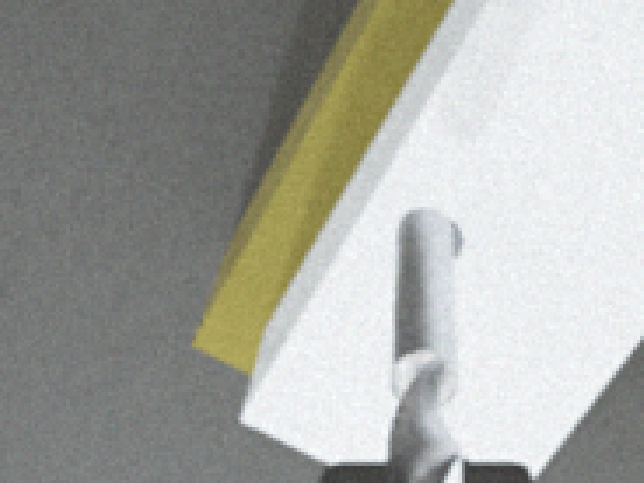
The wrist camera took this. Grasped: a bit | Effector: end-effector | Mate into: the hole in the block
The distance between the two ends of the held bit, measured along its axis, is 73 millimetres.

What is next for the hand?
Move the bit 1.5 mm right and 4.1 mm away from the camera. Then slide it straight in.
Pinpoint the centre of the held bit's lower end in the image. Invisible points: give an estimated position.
(424, 230)
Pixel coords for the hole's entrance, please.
(436, 241)
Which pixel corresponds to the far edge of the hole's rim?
(435, 267)
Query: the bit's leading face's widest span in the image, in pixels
46 px
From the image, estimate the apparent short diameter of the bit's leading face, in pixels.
42 px
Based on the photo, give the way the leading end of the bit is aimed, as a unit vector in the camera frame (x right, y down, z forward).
[-0.03, -0.59, 0.81]
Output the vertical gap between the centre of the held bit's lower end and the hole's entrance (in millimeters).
6.6 mm
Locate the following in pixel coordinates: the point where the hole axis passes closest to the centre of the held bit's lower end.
(435, 265)
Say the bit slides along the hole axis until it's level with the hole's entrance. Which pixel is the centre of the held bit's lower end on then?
(425, 207)
